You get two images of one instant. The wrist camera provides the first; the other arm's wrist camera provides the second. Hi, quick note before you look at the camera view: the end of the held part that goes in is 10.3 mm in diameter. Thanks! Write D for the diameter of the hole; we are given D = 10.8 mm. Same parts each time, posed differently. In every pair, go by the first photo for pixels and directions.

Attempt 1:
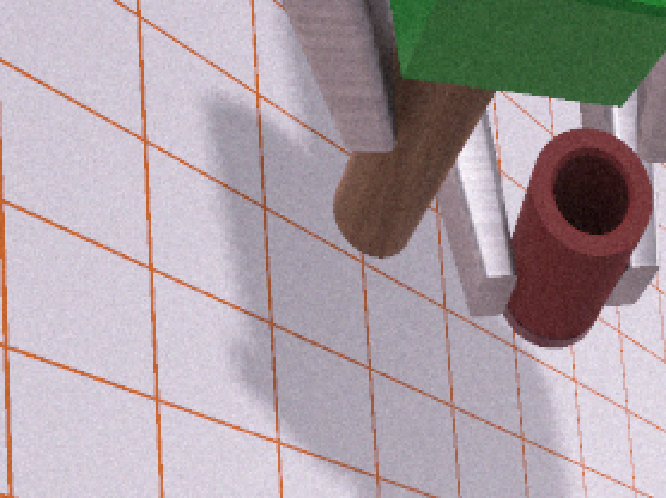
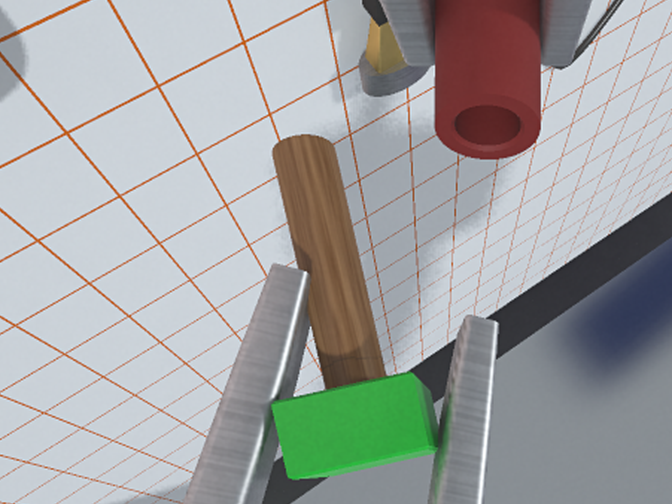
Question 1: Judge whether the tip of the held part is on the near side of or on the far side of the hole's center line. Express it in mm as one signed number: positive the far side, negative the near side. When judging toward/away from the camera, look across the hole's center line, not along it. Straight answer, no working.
-15.2
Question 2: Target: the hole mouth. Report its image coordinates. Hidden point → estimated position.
(593, 192)
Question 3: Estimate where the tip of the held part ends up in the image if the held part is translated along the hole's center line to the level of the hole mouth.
(372, 225)

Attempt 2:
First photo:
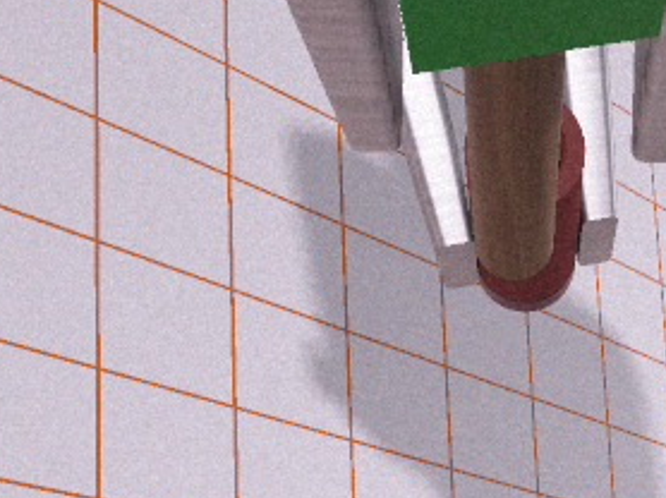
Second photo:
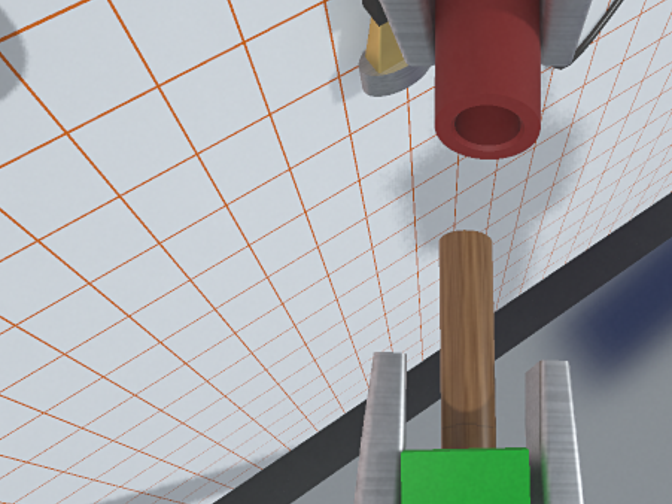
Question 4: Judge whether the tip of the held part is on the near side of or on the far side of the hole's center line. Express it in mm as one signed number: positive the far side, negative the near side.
-19.3
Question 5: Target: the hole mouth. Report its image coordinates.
(524, 149)
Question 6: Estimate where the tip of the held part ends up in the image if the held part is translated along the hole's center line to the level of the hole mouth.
(514, 286)

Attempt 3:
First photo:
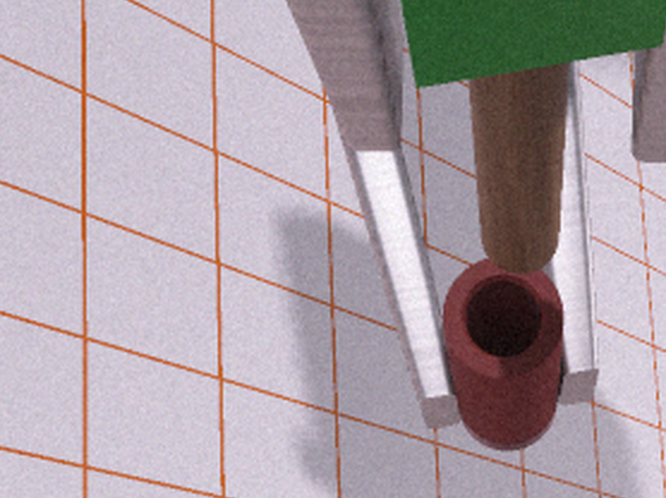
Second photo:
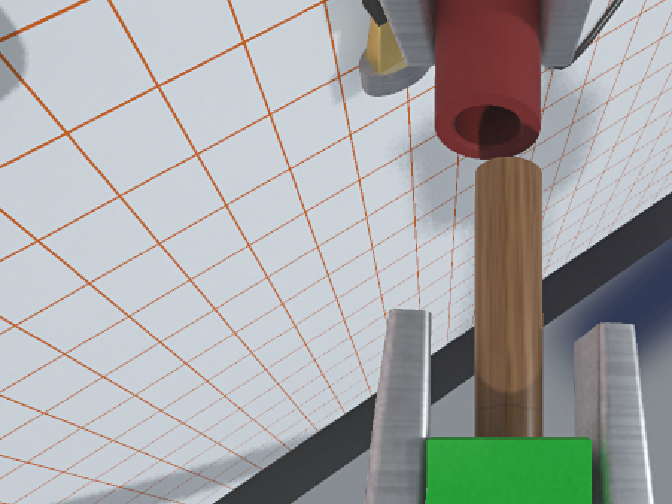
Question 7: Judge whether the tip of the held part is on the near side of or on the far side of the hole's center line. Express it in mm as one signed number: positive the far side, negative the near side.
+5.3
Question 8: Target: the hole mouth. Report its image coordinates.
(503, 317)
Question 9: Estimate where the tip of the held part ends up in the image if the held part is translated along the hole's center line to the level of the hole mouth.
(520, 278)
